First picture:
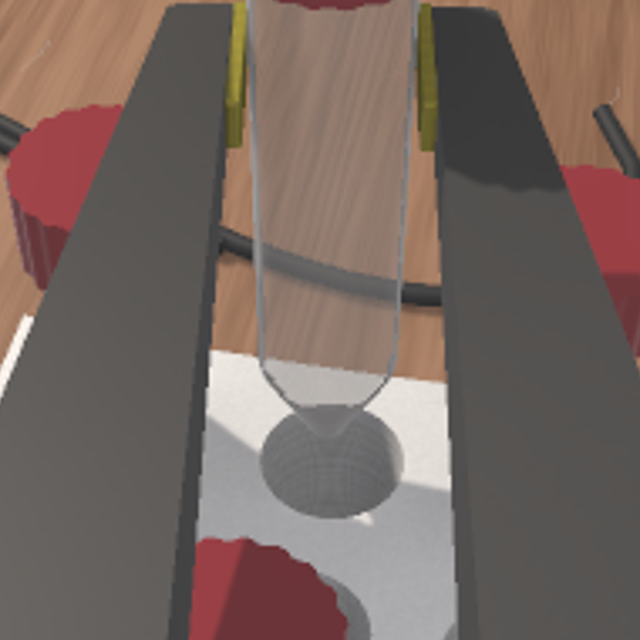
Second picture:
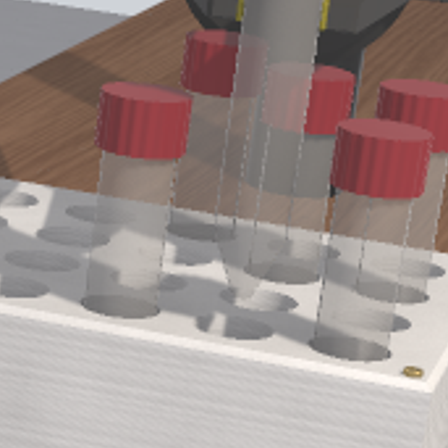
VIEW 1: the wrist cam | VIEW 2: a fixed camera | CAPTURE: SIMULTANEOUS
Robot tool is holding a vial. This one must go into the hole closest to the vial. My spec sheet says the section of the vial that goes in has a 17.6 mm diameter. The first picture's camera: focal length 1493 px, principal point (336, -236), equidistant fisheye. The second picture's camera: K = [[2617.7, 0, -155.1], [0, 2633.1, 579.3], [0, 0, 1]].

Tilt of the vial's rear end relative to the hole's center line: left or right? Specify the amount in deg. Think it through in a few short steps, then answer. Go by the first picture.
Tip at (326, 425)
50 mm back along its center line: (330, 167)
If it were straight, that would be at (330, 167)
The difference has a component of 0.0 px left
At about 8.94 px/mm, that's 0.0 / 8.94 = 0.0 mm
Its rear end leans asin(0.0 / 50) = 0° that way
Answer: 0°

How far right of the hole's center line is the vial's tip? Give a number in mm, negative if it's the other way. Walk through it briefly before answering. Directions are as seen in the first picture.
Tip at (326, 425), hole at (332, 459)
Gap along the axis ≈ 7.8 mm
Pushed straight in, it lands at (326, 457)
Its miss has a component of 5.9 px left
Scale that way ≈ 7.25 px/mm
Offset = 5.9 / 7.25 = 0.8 mm
Answer: -0.8
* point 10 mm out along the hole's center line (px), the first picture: (332, 418)
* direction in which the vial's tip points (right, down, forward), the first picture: [-0.01, 0.87, 0.49]
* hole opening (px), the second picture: (233, 327)
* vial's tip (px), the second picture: (241, 297)
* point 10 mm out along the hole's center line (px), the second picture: (239, 287)
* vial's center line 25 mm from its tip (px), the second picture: (255, 194)
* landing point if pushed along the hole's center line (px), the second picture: (236, 328)
